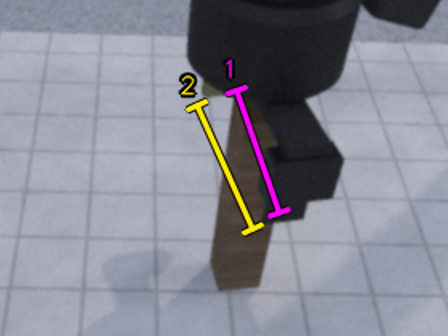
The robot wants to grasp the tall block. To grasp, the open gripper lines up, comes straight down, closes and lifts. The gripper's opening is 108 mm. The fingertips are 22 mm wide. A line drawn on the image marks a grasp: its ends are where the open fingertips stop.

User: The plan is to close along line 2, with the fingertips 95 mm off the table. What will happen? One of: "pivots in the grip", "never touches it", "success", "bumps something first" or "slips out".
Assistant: success
